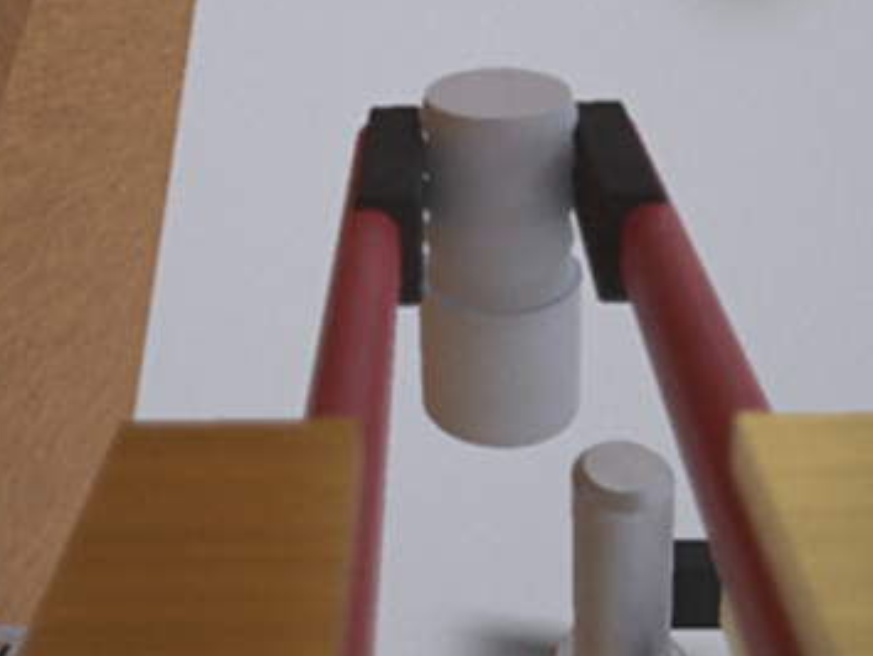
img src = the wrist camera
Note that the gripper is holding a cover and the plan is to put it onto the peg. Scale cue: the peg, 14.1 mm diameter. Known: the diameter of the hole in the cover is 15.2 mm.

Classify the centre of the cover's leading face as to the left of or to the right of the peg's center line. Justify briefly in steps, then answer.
Leading end at (500, 397), peg at (622, 465)
Gap along the axis ≈ 11.7 mm
Pushed straight on, it lands at (503, 468)
Its miss has a component of 119.4 px to the left
Scale that way ≈ 7.34 px/mm
Offset = 119.4 / 7.34 = 16.3 mm
=> Left

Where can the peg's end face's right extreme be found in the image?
(661, 466)

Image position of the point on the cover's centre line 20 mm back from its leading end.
(499, 266)

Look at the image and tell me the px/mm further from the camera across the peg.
5.1

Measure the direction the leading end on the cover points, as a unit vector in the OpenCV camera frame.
[0.04, 0.94, 0.33]

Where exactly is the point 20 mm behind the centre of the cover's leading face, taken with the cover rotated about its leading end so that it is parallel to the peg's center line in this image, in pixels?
(495, 267)
